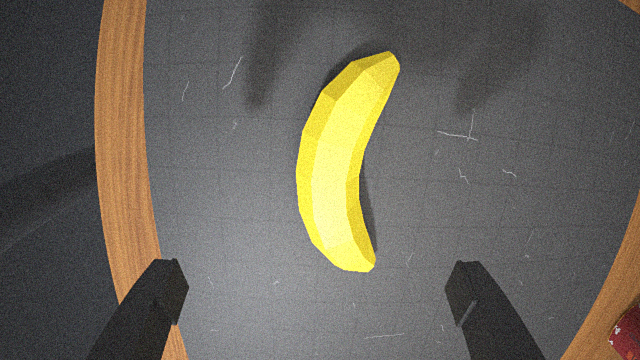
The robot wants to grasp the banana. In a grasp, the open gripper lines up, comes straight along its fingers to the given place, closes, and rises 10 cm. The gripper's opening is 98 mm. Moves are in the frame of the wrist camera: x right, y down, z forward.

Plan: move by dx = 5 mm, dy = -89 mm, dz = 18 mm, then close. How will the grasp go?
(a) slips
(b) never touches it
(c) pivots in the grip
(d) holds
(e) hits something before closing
b

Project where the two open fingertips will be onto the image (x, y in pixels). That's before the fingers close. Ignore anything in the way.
[215, 53] and [441, 57]

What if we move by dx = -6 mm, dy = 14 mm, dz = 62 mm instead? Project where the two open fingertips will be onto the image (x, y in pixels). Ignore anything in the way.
[221, 265] and [395, 267]

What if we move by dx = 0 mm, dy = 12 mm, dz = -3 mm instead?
[184, 305] and [449, 307]
